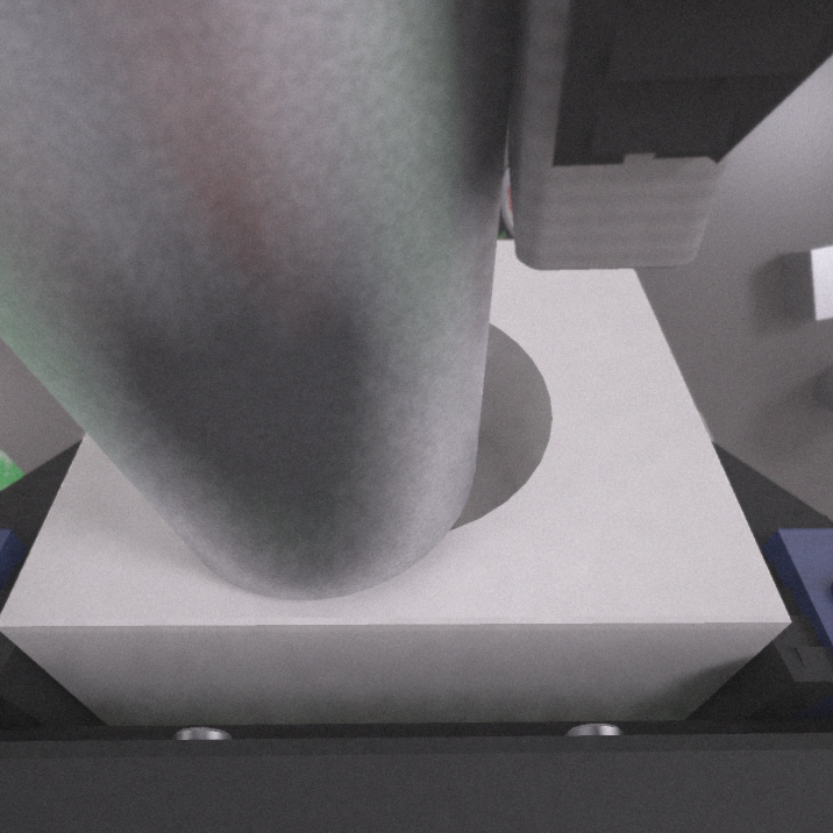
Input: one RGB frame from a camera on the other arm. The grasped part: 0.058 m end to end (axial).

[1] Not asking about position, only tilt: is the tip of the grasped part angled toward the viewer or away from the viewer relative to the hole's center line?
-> away

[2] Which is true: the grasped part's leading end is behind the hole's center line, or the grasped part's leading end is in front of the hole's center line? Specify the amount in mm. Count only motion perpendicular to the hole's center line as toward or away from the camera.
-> 10.2 mm in front

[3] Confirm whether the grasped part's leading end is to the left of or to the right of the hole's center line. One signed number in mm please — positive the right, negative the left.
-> -7.4

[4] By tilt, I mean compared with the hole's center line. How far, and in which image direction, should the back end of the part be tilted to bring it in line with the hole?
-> 5.5° to the right

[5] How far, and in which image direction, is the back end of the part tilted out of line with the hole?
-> 5.5° to the left
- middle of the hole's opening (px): (385,396)
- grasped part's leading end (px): (325,456)
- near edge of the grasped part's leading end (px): (330,598)
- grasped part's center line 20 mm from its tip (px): (281,315)
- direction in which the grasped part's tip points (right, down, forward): [0.07, 0.64, 0.76]
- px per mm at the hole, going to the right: 8.1
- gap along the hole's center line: 1.8 mm
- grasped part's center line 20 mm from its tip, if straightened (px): (304,307)
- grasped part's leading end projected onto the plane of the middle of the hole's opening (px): (326,466)
